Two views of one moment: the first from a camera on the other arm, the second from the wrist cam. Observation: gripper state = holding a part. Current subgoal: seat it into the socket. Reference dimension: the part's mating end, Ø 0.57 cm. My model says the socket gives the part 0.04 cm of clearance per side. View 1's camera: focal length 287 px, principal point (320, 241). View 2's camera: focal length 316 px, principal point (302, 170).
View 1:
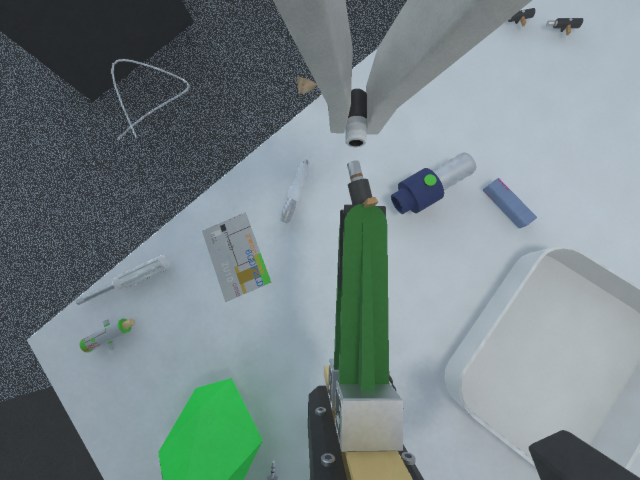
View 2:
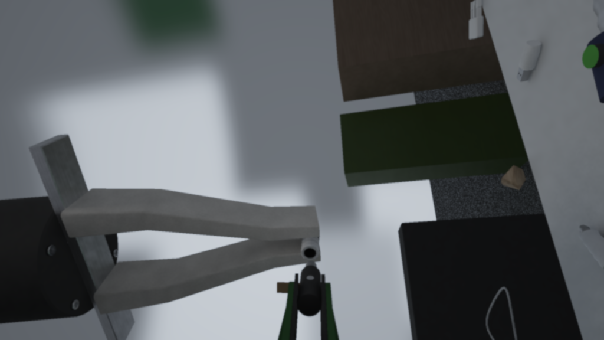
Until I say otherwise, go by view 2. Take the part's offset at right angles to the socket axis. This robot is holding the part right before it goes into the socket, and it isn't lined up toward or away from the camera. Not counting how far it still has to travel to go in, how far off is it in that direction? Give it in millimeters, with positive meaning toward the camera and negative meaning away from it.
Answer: -1 mm
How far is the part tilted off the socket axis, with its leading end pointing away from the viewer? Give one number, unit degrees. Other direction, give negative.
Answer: 14
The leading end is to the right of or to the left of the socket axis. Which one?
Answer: right
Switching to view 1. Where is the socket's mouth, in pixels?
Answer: (356, 143)
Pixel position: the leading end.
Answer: (353, 162)
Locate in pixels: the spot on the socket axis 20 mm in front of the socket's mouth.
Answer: (355, 186)
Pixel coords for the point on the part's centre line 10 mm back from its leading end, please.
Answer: (358, 184)
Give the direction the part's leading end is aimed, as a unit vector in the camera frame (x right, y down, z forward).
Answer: [-0.22, -0.97, 0.09]
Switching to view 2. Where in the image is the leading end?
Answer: (311, 266)
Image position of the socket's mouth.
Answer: (310, 253)
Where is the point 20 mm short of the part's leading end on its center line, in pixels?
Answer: (310, 286)
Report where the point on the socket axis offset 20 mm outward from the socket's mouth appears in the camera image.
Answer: (308, 280)
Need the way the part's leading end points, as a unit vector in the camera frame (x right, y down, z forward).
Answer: [0.05, -0.14, 0.99]
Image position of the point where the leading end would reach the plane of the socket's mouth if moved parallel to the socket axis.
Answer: (311, 254)
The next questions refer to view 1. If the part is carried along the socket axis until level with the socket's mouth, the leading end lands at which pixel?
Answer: (353, 143)
